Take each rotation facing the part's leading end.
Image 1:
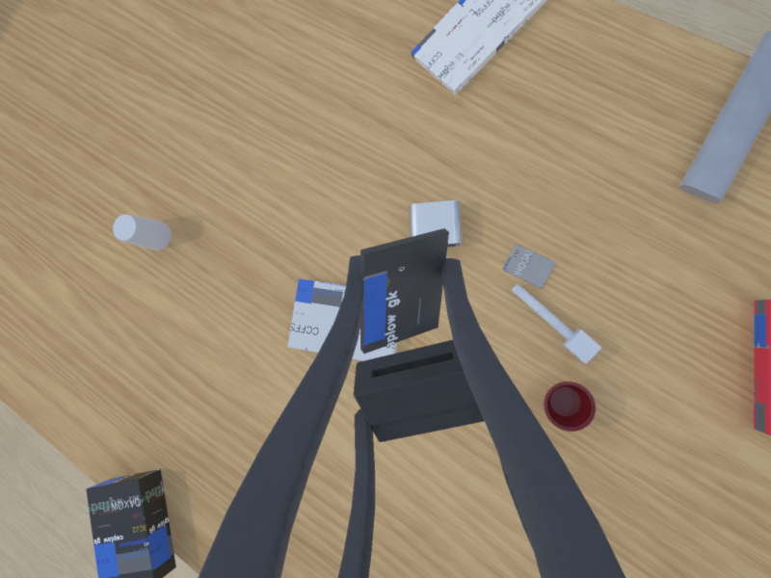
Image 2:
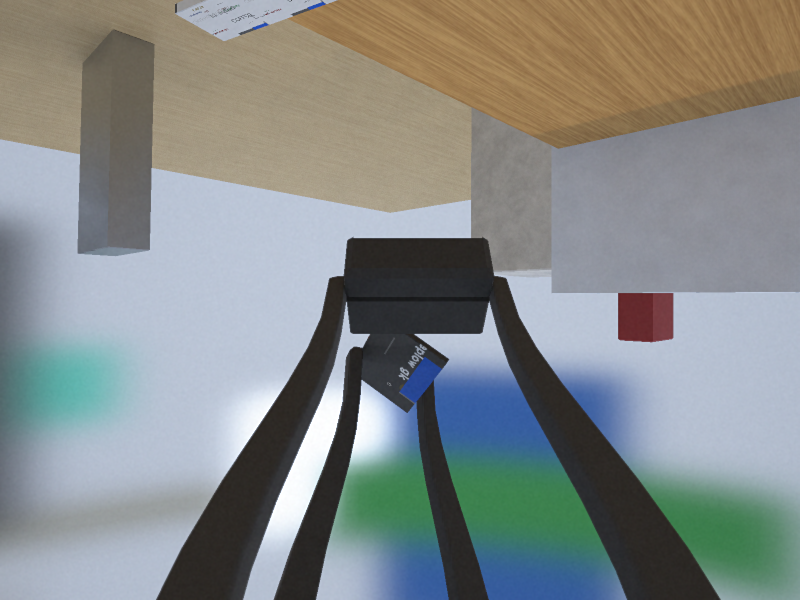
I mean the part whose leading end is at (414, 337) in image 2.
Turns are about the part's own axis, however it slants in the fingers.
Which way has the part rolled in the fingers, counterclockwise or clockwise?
clockwise
